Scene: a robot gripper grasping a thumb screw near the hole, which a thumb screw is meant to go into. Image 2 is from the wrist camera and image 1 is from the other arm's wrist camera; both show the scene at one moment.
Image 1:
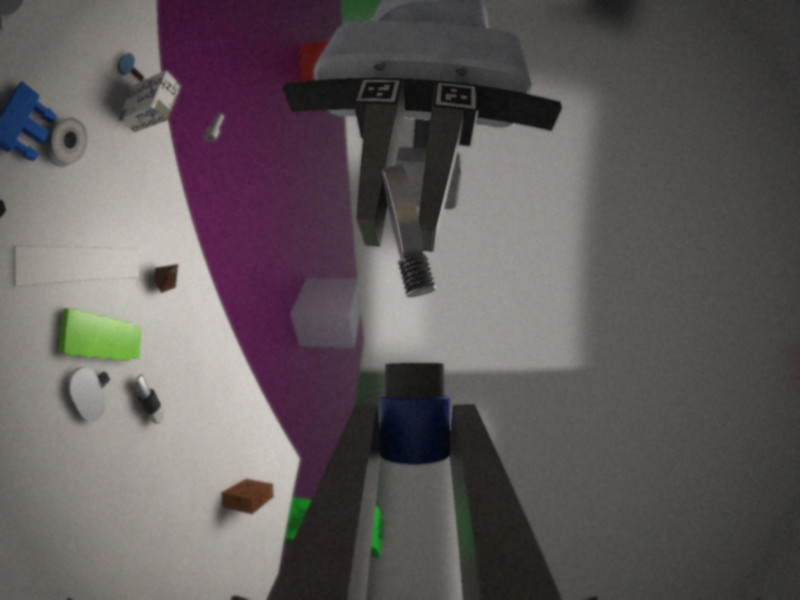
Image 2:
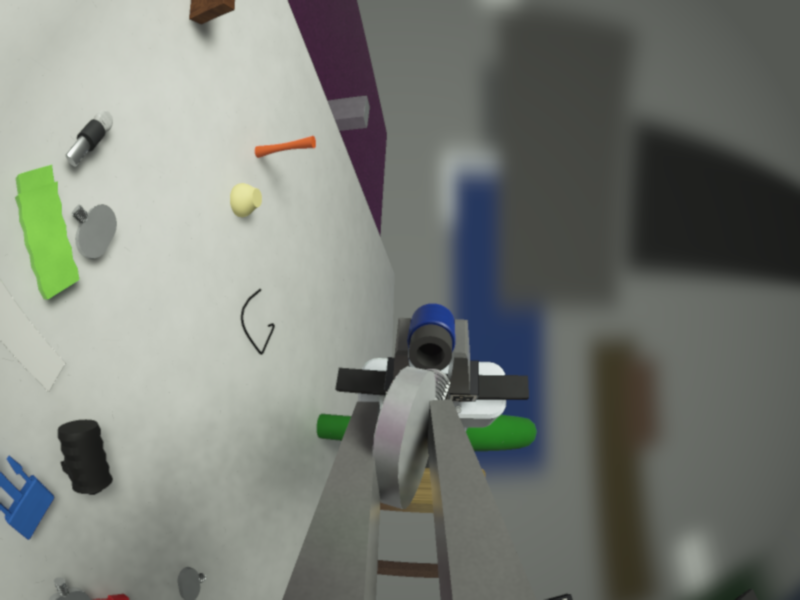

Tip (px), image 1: (421, 293)
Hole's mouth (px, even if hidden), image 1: (414, 364)
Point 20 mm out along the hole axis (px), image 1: (413, 294)
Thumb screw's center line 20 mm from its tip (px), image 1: (405, 234)
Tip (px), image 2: (434, 380)
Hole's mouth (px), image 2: (430, 355)
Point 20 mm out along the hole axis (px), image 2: (427, 388)
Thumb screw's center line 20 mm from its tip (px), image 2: (414, 428)
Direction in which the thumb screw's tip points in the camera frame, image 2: [0.34, -0.47, 0.81]
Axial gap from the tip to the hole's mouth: 21.9 mm
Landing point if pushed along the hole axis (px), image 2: (436, 343)
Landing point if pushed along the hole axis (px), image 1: (422, 364)
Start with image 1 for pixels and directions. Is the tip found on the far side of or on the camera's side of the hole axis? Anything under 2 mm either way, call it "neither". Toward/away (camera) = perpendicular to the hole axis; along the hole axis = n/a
Far side
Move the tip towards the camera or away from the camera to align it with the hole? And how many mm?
5.1 mm towards
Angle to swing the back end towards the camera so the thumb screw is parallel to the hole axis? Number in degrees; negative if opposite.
-4
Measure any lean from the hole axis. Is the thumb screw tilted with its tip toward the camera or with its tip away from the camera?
It's tilted 4° with its tip away from the camera.
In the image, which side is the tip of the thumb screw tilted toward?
Right
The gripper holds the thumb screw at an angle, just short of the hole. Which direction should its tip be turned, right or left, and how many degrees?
Left, 13 degrees
